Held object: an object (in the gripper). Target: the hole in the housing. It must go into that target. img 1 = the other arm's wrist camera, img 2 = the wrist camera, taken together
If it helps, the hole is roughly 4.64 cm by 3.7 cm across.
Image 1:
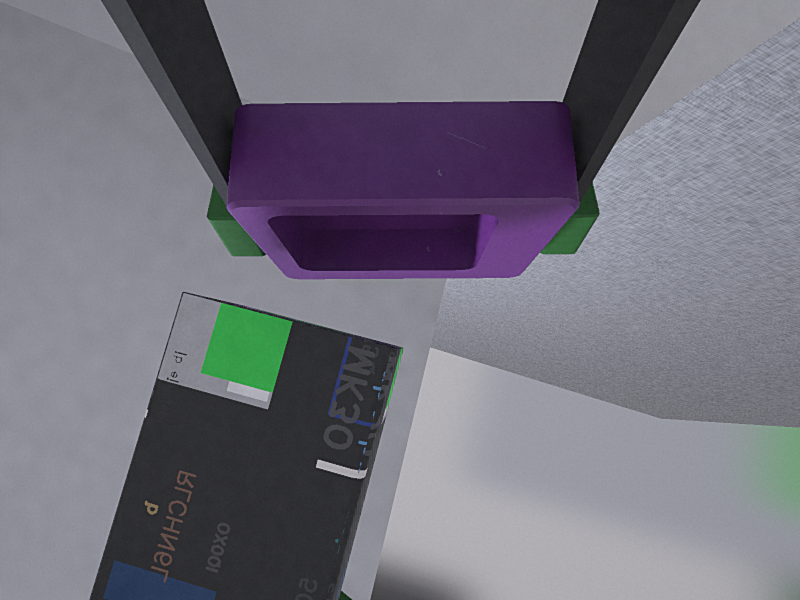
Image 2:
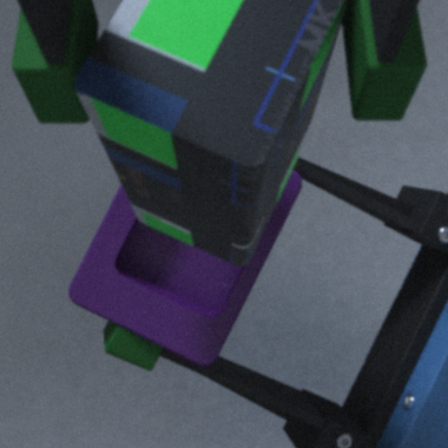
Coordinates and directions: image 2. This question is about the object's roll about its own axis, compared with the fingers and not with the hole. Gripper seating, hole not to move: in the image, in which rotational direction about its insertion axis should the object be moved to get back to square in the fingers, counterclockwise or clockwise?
Counterclockwise
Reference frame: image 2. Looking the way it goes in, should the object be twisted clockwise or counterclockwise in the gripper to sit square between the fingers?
It should be twisted counterclockwise in the gripper.
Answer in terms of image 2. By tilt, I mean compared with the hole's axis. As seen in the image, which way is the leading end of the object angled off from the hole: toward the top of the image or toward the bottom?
bottom
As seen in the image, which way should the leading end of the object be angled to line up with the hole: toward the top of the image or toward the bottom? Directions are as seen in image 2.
top
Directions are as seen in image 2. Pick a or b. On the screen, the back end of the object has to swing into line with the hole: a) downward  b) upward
a
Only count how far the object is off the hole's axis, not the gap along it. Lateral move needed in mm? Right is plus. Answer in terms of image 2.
-8 mm
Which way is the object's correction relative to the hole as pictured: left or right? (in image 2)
Left
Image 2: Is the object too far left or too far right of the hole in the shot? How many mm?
Right, 8 mm
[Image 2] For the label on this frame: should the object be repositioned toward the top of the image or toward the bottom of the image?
Bottom
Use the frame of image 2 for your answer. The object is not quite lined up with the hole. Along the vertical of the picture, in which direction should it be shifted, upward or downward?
Downward
